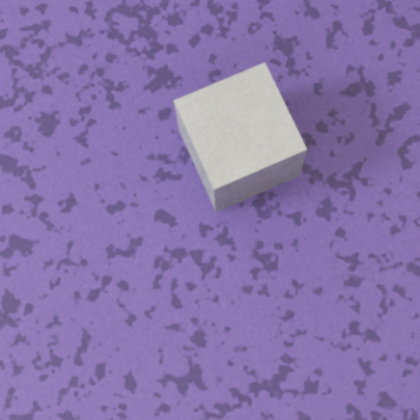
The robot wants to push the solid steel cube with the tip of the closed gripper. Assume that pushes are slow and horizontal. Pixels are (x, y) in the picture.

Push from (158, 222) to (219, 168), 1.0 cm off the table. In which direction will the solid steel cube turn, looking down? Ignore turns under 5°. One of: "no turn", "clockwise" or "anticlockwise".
no turn
